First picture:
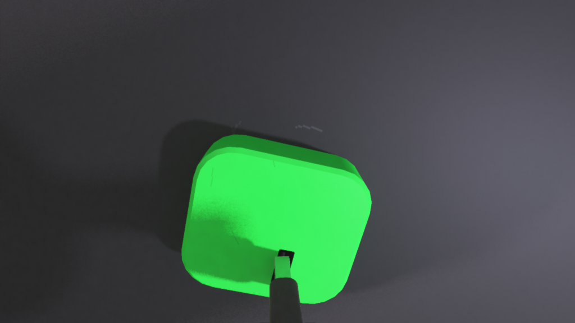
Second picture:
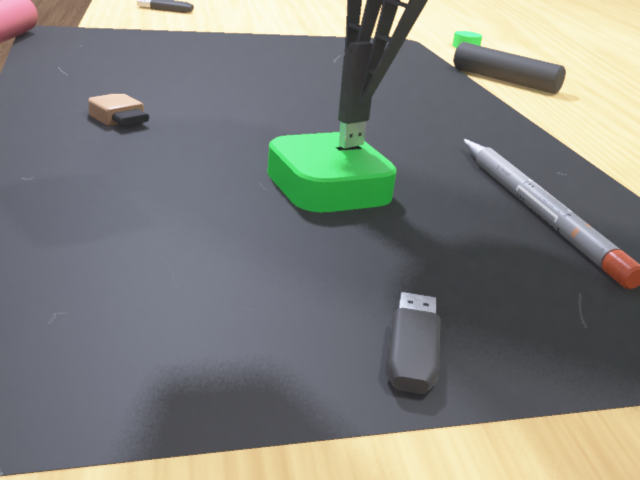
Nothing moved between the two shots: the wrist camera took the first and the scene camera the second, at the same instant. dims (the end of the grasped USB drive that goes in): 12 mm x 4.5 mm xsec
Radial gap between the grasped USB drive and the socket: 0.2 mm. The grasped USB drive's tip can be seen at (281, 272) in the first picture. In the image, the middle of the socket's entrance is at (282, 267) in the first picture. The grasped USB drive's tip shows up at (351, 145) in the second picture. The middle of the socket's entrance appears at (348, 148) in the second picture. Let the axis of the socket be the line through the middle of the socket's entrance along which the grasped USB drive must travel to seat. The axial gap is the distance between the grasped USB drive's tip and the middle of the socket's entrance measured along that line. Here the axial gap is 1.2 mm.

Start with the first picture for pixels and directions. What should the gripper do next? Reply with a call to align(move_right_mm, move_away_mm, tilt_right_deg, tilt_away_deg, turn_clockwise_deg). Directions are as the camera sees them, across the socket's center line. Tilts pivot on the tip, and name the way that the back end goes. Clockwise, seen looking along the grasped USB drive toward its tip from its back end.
align(0.3, -1.0, -2, -1, 13)
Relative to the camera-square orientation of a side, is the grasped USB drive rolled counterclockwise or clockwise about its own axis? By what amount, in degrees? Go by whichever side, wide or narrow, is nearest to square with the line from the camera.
3° clockwise
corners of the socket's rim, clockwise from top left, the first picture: (279, 248), (295, 251), (285, 285), (270, 282)
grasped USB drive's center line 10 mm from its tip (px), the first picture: (283, 294)
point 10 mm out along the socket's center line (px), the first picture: (282, 288)
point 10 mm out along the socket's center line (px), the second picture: (351, 127)
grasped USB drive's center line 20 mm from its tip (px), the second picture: (355, 103)
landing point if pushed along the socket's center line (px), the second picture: (350, 147)
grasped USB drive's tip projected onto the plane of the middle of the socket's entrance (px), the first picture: (281, 270)
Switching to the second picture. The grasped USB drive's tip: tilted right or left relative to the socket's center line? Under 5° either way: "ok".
ok
